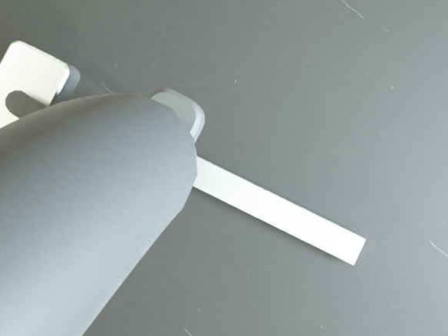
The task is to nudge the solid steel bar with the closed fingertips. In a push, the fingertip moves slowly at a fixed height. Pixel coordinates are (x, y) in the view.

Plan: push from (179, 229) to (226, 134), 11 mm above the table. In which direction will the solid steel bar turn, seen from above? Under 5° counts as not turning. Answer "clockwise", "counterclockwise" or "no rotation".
clockwise
